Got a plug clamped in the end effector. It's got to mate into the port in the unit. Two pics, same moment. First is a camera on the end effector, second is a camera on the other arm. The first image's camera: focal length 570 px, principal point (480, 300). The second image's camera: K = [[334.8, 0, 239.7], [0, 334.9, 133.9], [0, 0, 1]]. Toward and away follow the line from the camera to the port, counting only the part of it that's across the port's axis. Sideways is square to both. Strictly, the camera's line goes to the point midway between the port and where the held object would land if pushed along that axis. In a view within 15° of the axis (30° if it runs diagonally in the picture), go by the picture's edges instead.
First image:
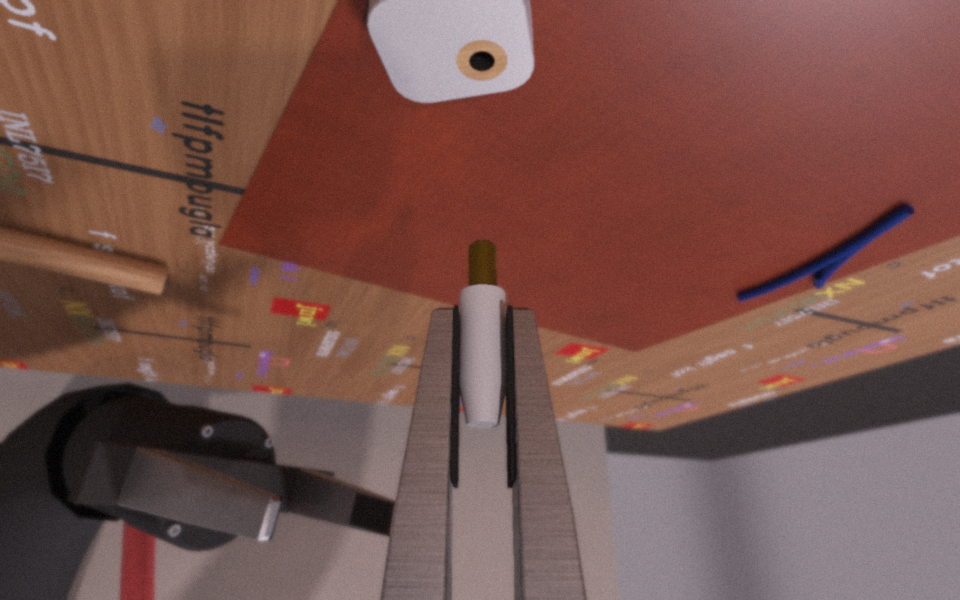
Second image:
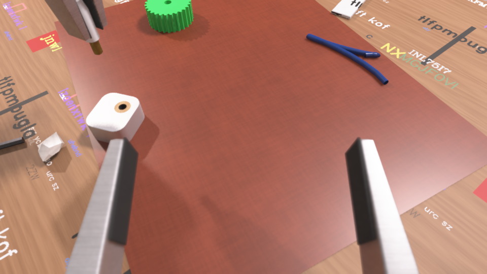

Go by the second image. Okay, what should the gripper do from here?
It's lined up and straight, so slide it straight in.
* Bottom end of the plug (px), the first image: (482, 244)
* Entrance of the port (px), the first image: (481, 61)
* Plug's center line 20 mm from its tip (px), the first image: (482, 338)
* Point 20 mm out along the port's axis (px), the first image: (482, 128)
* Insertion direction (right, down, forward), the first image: [0.00, -0.91, 0.41]
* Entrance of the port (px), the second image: (122, 106)
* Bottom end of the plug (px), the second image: (98, 53)
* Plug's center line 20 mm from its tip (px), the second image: (86, 25)
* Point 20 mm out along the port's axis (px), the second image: (113, 87)
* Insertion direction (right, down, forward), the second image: [0.02, 0.62, 0.79]
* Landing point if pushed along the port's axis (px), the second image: (122, 107)
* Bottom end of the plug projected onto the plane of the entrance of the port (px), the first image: (481, 61)
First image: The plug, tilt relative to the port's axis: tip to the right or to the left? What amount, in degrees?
0°
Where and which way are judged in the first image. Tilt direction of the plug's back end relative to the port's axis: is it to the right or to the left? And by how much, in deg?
0°
